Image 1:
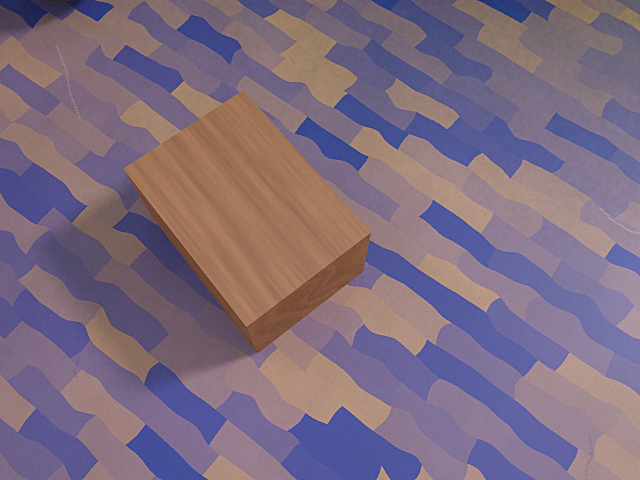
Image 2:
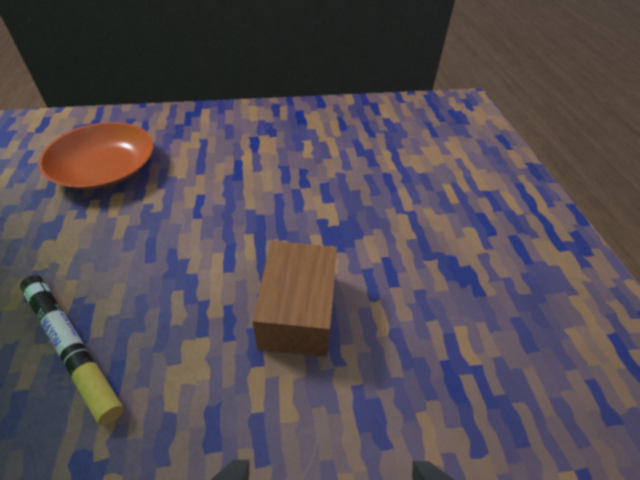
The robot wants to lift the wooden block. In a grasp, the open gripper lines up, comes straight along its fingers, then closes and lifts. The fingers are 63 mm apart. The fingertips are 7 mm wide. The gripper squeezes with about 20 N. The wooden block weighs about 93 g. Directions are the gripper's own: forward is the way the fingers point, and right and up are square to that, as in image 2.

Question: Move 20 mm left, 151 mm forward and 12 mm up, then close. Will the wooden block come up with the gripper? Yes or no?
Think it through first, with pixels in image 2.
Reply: Open fingertips: (252, 330) and (337, 331)
Their height above the table: 8 mm
Way in: clear.
The fingers overlap it by 27 mm from their tips.
Width at the pads: 52 mm
Once gripped, the pads press on it head-on.
Weight: about 93 g
Center of mass: (298, 297)
The pads can hold that.
Answer: Yes

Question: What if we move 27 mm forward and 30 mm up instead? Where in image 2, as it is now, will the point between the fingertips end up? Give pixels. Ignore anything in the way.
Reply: (329, 366)

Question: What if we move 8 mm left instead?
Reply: (310, 467)
